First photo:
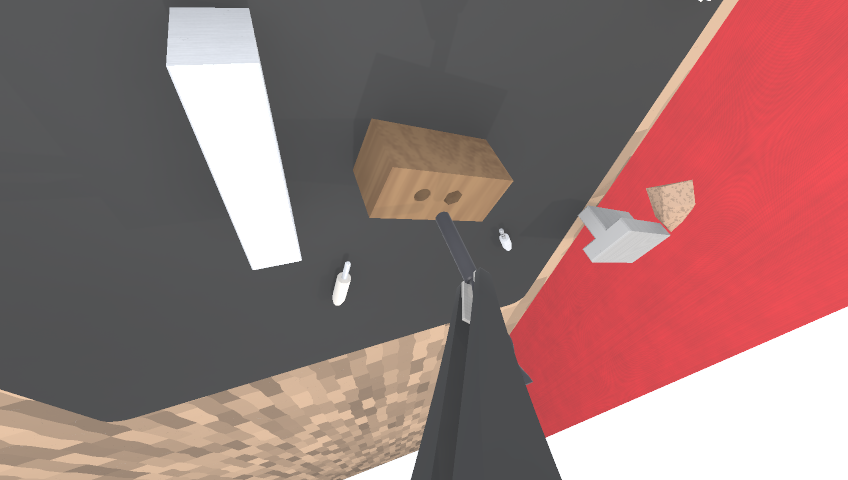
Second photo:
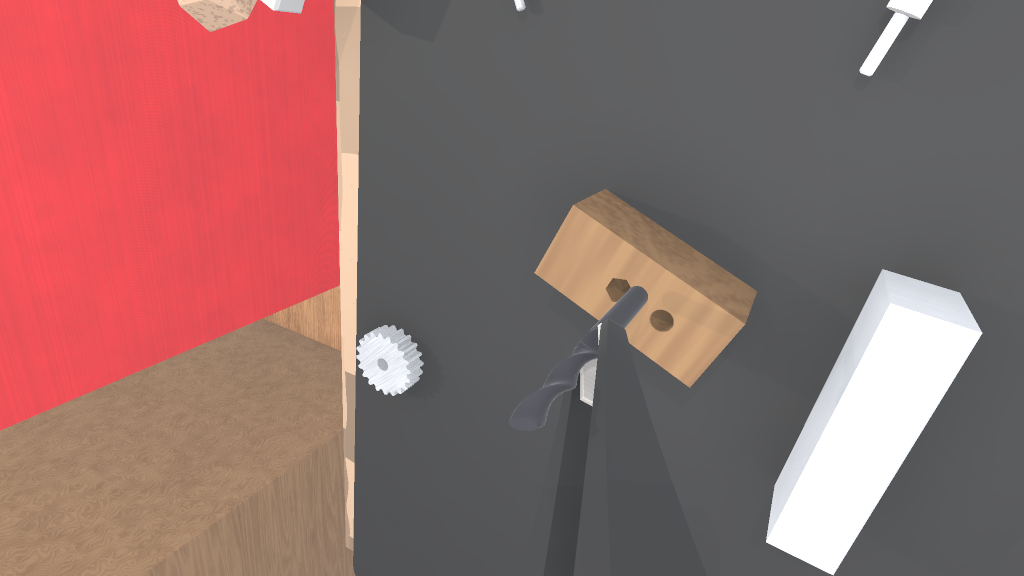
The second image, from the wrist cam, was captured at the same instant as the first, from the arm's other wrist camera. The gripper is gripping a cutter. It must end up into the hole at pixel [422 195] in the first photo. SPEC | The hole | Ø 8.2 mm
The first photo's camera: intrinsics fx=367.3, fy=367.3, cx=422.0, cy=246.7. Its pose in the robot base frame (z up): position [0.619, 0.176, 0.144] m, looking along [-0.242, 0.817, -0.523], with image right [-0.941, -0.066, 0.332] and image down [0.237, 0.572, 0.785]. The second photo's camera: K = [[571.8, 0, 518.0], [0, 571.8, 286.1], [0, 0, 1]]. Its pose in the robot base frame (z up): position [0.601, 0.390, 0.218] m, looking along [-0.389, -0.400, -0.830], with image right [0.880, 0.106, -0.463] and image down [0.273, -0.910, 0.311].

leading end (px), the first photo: (441, 215)
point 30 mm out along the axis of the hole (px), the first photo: (445, 245)
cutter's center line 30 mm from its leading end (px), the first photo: (465, 265)
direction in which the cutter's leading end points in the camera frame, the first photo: [-0.33, -0.79, 0.52]
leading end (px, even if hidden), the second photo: (638, 295)
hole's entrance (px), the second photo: (661, 321)
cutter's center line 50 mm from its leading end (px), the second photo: (583, 356)
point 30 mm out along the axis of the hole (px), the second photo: (636, 356)
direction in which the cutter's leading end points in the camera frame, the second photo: [0.46, -0.31, 0.83]
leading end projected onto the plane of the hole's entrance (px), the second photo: (643, 289)
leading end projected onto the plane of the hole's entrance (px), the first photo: (436, 205)
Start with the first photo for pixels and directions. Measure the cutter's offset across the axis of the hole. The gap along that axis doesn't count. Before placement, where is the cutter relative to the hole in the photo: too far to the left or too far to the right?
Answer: It's too far to the right.
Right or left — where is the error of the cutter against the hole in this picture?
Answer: Right
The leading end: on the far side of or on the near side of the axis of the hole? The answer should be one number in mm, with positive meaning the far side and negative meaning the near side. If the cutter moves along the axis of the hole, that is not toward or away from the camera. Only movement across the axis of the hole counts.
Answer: +12
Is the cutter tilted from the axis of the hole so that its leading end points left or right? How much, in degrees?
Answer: 0.0 degrees
